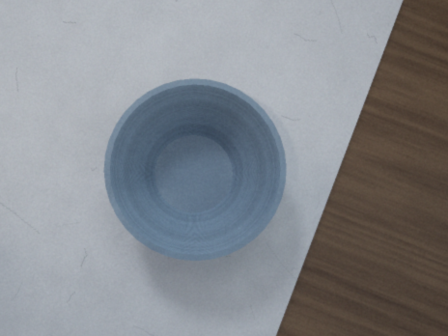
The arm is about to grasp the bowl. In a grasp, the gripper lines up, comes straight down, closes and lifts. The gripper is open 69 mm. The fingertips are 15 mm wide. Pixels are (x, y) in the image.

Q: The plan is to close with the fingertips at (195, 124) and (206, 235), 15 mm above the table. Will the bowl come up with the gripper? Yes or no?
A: No
